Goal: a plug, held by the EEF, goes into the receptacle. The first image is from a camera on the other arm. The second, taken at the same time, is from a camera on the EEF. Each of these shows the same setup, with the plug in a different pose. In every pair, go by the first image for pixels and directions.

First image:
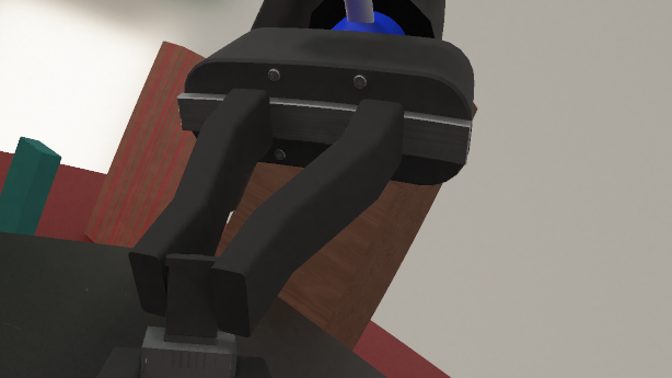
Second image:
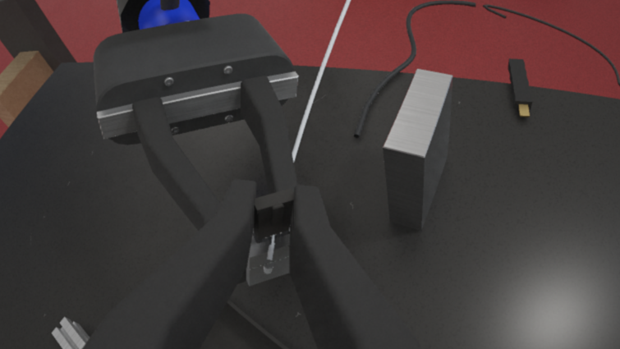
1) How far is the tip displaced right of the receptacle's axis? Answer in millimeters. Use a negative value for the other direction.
0.0
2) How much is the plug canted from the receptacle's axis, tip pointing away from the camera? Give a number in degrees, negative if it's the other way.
0
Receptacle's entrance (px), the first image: (190, 339)
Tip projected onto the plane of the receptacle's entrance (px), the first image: (190, 339)
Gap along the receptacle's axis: 1.7 mm

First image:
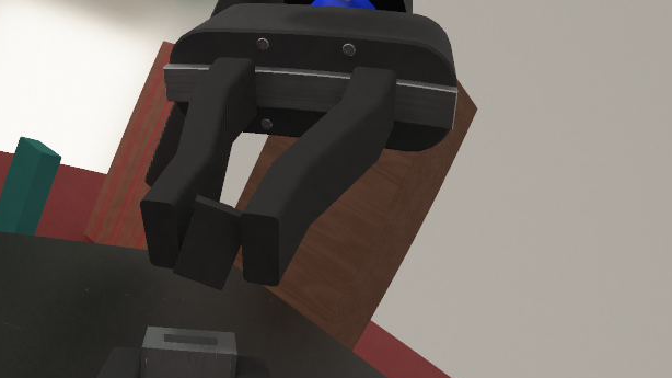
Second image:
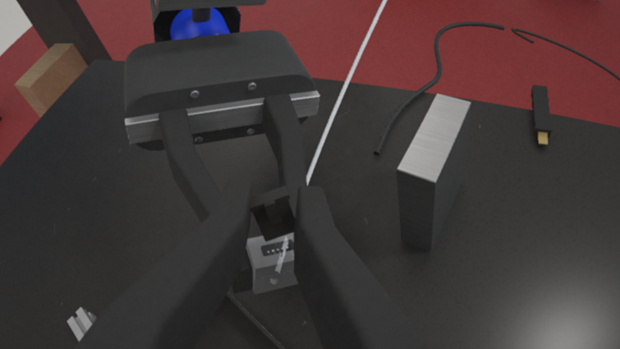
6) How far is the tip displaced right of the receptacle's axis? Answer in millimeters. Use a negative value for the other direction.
0.7
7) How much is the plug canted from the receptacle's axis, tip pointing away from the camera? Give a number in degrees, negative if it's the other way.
11
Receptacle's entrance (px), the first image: (190, 339)
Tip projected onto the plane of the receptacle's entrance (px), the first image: (193, 336)
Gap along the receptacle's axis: 15.3 mm

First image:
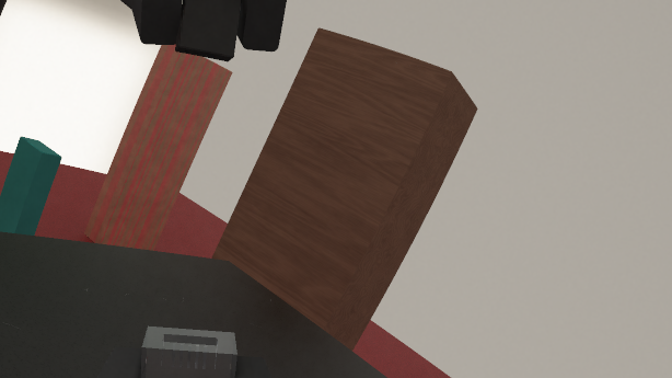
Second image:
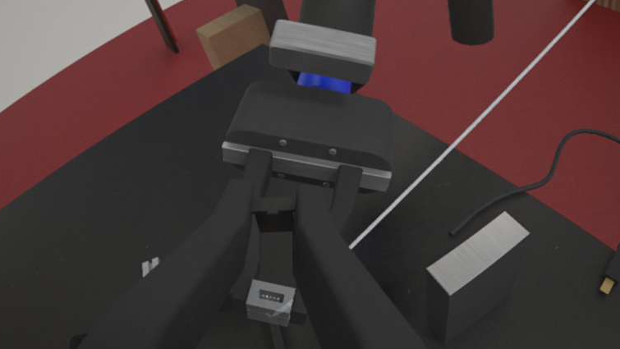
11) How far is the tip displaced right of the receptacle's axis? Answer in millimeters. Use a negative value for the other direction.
-1.5
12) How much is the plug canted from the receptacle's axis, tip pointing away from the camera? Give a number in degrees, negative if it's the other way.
-9
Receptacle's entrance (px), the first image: (190, 339)
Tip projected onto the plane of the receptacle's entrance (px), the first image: (184, 340)
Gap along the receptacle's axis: 69.3 mm

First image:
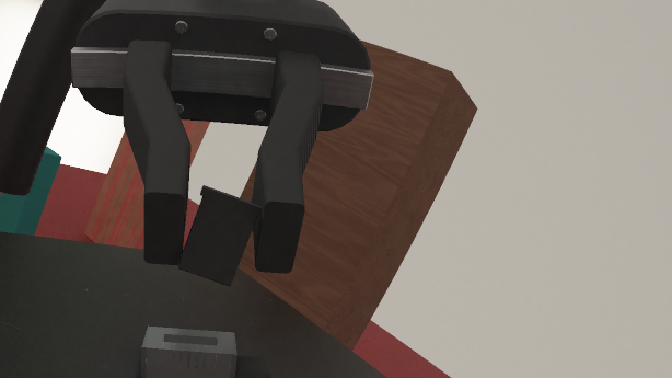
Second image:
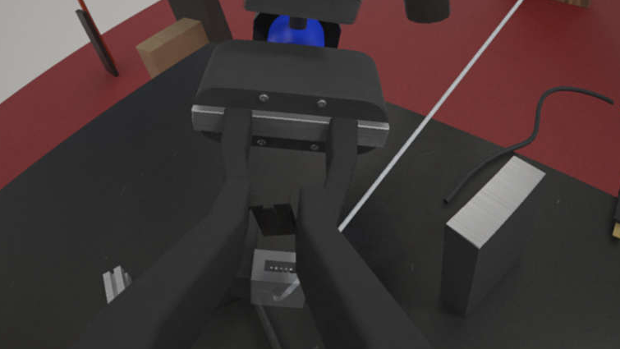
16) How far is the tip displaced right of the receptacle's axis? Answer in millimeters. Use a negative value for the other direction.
2.0
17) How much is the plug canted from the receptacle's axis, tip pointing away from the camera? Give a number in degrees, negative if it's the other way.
-1
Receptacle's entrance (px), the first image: (190, 339)
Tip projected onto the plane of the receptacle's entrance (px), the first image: (197, 348)
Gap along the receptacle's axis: 18.3 mm

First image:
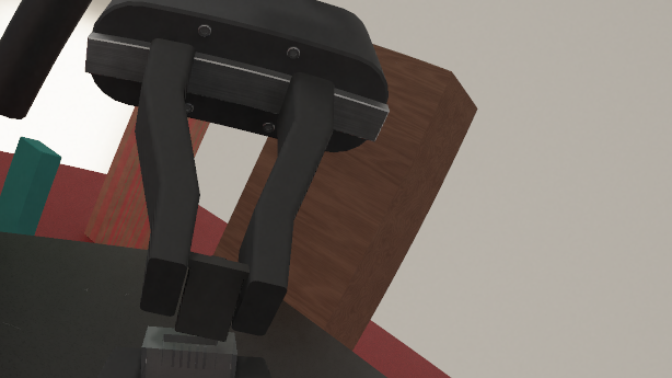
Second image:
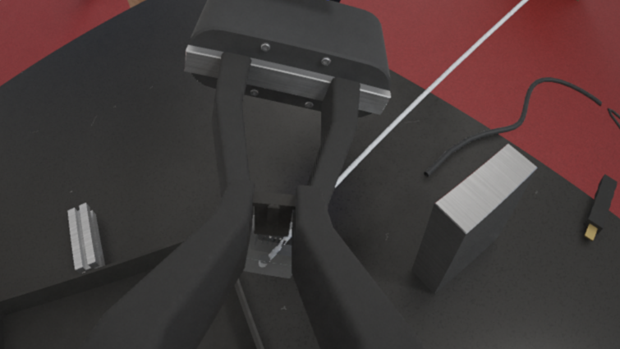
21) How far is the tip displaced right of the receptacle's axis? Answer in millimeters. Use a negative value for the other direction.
2.3
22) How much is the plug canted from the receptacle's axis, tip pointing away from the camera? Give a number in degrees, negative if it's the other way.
8
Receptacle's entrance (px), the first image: (190, 339)
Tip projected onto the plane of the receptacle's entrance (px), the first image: (199, 341)
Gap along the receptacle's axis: 2.3 mm
